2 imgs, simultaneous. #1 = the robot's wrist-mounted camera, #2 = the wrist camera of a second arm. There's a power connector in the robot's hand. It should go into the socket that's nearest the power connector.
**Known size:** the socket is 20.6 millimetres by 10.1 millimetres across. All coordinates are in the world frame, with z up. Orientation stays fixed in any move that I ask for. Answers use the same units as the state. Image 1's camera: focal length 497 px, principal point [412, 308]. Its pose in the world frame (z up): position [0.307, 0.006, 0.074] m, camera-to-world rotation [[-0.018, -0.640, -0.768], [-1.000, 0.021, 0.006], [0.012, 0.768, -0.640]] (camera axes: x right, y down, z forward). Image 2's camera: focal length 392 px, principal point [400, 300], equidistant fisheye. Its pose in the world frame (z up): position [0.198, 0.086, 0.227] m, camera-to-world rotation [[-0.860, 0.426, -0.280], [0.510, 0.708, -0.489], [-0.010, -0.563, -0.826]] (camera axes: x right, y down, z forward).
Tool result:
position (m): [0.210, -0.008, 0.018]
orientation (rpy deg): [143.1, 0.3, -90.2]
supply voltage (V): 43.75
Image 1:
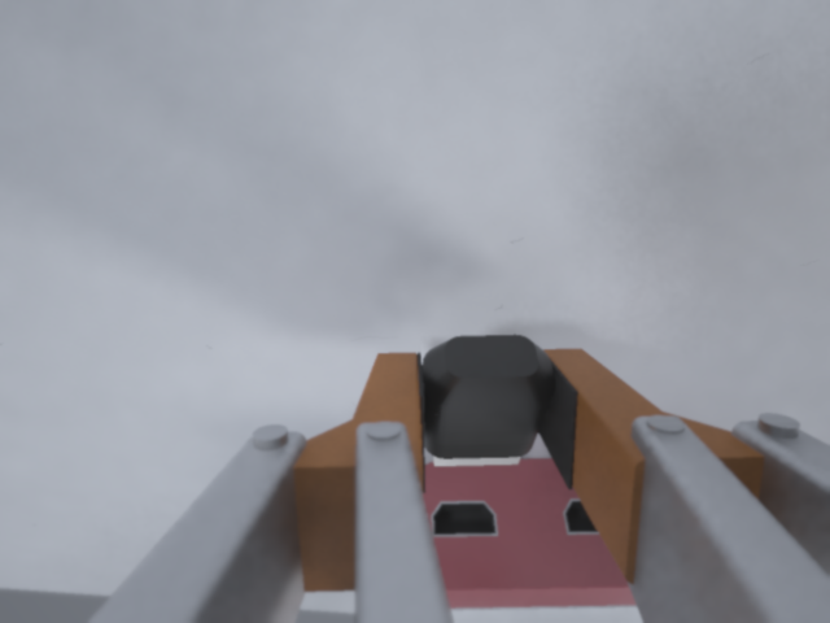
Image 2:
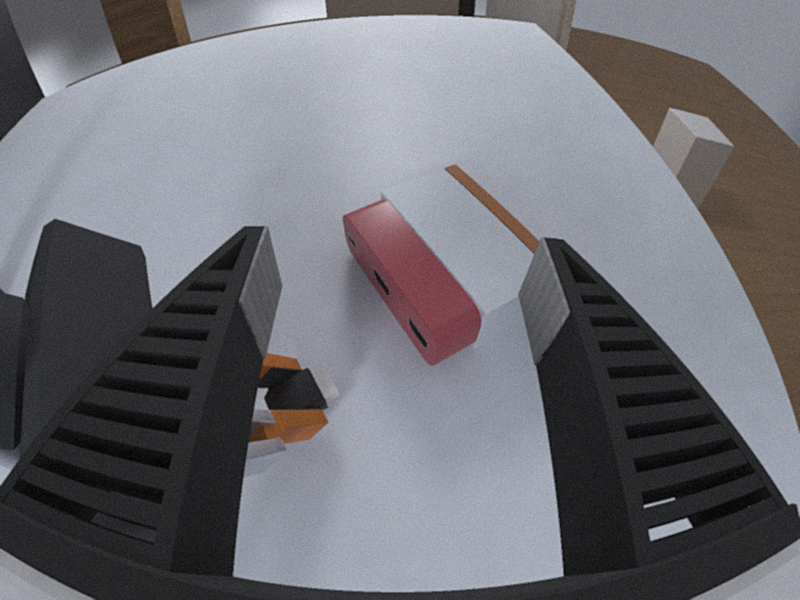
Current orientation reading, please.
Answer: [143.1, 0.3, -90.2]

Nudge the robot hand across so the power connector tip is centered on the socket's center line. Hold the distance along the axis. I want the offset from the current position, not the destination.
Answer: [0.000, -0.001, 0.000]
